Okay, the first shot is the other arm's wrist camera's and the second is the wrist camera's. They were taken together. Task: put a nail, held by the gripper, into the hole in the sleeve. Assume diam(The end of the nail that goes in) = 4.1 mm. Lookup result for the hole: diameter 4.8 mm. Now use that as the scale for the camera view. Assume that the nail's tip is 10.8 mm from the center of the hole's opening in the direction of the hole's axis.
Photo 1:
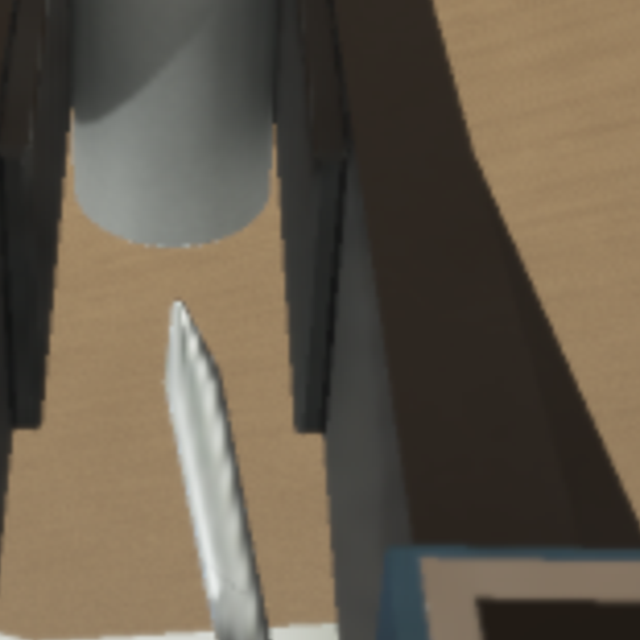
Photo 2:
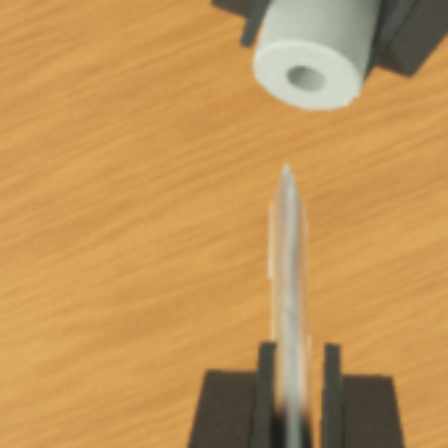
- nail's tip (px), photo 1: x=177, y=299
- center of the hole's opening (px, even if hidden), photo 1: x=172, y=188
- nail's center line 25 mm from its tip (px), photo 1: x=236, y=601
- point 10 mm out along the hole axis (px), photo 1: x=171, y=304
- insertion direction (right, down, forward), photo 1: [0.00, -0.86, -0.51]
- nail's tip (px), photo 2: x=286, y=166
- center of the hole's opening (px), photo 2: x=306, y=79
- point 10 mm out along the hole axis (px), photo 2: x=287, y=153
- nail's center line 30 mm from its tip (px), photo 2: x=292, y=397
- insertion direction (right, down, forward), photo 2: [0.22, -0.93, 0.29]
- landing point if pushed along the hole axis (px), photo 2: x=306, y=86
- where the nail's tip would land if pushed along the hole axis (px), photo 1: x=178, y=175
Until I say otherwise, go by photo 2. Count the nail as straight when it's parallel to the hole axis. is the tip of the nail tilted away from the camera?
yes
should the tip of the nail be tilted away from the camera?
no
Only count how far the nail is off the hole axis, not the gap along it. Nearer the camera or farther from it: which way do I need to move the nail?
Nearer the camera.
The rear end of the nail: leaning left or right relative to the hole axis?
right
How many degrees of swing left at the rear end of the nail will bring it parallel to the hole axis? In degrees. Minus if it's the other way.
12.1
